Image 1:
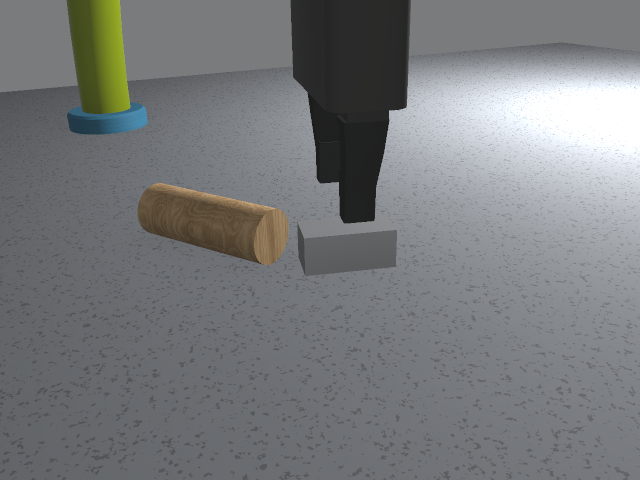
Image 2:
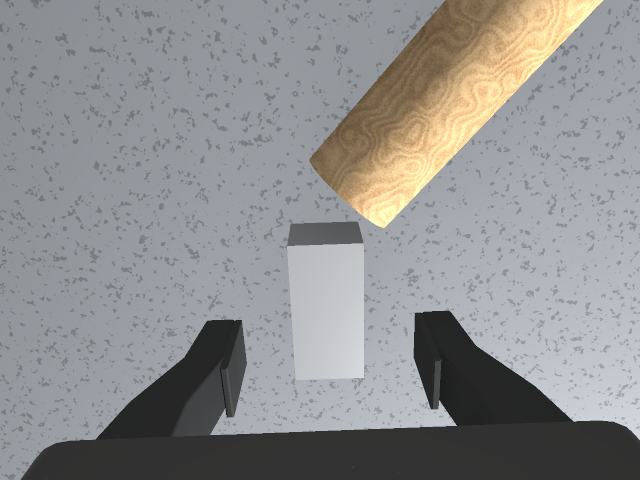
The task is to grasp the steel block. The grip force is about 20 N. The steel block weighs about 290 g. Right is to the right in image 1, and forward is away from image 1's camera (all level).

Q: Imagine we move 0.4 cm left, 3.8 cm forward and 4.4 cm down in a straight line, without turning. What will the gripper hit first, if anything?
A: The steel block
